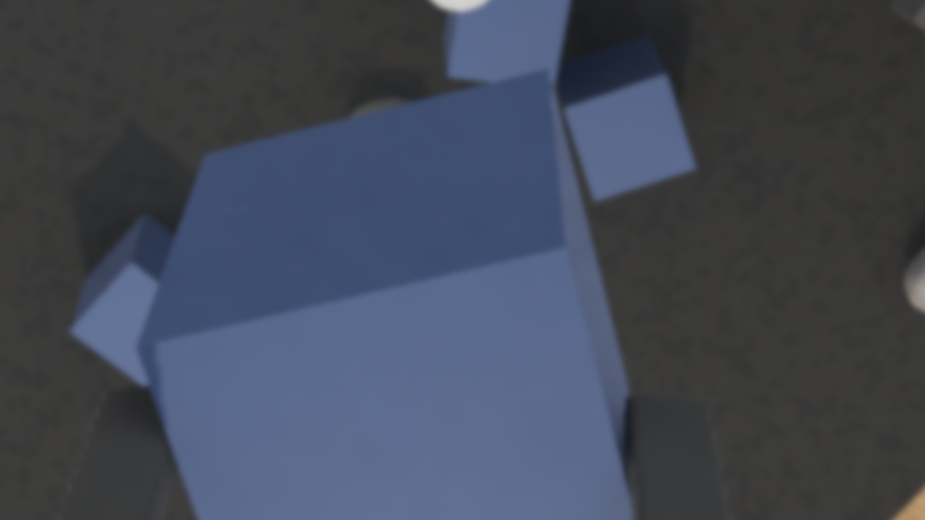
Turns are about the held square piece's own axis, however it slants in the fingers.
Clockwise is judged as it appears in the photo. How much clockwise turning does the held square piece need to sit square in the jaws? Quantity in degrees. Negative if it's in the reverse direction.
15.0
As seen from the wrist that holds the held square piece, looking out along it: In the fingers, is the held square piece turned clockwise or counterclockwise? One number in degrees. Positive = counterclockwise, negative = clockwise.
15.0
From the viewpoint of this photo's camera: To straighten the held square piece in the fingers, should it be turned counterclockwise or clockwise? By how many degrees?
15.0° clockwise
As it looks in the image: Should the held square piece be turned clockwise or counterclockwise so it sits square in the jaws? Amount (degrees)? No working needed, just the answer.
15.0° clockwise
